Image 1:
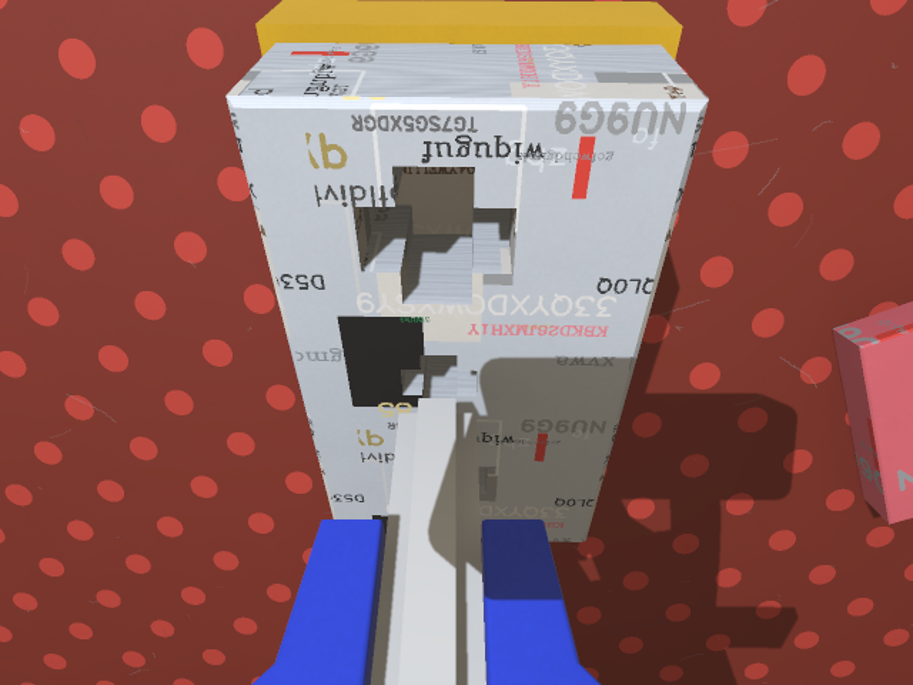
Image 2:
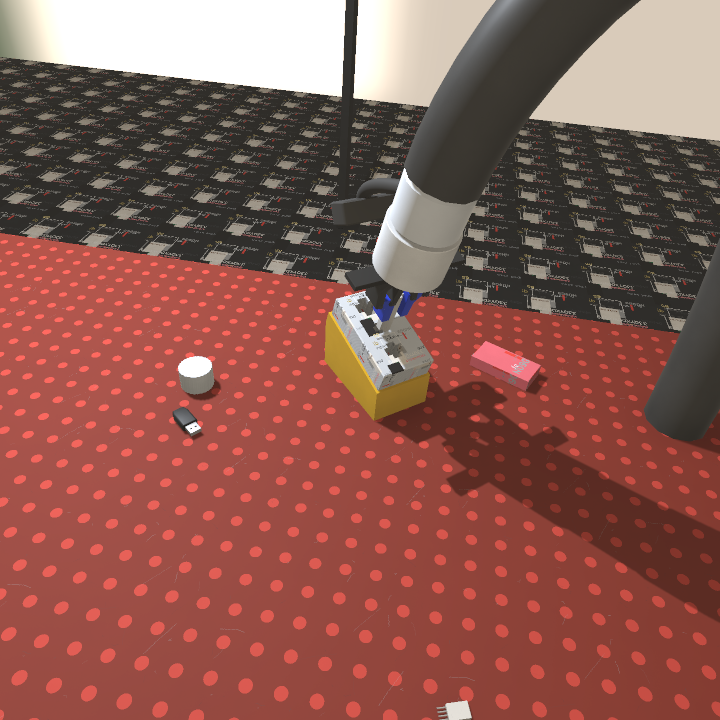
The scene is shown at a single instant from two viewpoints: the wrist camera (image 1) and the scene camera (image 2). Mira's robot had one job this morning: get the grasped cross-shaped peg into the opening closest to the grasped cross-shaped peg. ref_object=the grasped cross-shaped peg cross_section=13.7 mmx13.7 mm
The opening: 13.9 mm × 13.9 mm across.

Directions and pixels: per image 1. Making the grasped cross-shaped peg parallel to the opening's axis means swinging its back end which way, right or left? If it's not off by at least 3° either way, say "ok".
ok
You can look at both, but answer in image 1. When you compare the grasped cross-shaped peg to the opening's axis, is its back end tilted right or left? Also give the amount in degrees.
Right, 1°
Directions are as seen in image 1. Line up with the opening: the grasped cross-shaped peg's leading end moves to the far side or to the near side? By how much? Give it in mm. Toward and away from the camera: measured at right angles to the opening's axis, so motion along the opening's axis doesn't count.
Near side, 3.7 mm
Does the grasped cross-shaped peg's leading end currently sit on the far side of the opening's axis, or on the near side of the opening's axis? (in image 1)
Far side
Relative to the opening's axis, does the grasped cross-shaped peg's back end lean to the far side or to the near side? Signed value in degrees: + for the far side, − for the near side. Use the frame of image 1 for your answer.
-2
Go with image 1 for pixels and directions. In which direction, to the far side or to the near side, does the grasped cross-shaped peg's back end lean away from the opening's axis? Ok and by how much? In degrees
Near side, 2°
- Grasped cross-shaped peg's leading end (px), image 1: (438, 425)
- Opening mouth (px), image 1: (439, 383)
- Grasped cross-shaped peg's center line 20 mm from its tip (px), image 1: (434, 523)
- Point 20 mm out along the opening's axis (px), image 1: (433, 472)
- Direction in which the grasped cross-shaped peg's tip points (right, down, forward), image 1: [0.00, -0.64, 0.77]
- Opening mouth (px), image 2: (379, 327)
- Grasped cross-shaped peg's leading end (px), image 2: (383, 326)
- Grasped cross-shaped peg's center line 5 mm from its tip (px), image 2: (384, 323)
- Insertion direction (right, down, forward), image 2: [-0.21, 0.56, 0.80]
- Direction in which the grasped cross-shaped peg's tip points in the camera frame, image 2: [-0.22, 0.59, 0.78]
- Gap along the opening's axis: 7.0 mm
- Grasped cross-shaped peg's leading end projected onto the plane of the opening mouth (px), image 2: (381, 330)
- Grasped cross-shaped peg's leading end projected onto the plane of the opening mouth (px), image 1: (439, 397)
